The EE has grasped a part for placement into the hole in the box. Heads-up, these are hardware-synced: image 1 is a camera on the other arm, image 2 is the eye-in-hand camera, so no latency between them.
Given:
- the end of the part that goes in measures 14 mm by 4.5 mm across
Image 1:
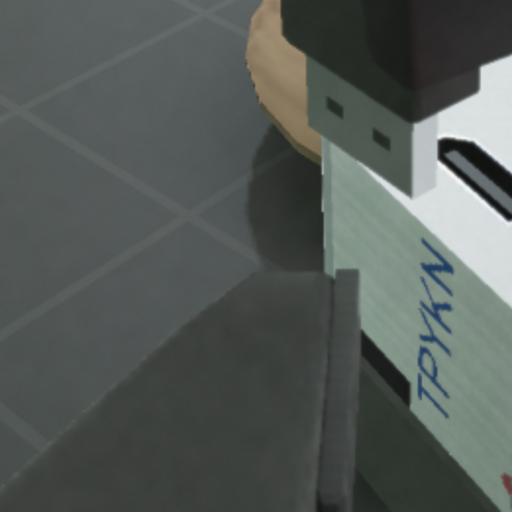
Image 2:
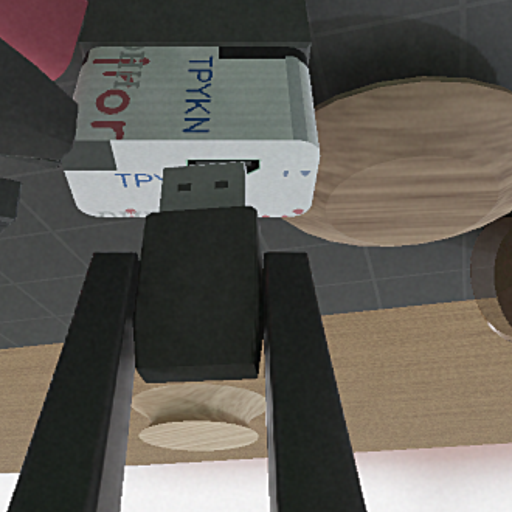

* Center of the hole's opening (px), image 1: (483, 174)
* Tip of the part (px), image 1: (378, 153)
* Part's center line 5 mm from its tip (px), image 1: (378, 106)
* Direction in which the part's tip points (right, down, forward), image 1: [-0.01, 0.85, 0.52]
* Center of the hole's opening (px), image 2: (223, 166)
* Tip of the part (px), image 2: (205, 170)
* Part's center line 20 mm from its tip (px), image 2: (201, 289)
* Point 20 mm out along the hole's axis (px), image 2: (222, 265)
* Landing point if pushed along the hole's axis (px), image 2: (207, 124)
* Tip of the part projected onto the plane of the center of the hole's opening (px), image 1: (378, 241)
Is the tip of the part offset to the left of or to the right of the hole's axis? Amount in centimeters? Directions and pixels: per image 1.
0.97 cm left
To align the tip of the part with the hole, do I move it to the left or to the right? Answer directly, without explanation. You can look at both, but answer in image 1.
Right
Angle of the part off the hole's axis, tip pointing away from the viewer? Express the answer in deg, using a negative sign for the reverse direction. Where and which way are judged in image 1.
0
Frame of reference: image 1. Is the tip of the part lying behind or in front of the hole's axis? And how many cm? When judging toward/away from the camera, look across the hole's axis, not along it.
1.03 cm in front
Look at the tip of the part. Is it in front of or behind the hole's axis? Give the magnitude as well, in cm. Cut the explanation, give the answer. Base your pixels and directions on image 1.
1.03 cm in front
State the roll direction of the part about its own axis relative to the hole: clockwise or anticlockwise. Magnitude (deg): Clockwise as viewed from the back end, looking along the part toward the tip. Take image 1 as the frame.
7° anticlockwise
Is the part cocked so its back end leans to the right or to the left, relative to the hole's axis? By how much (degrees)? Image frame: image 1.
0°
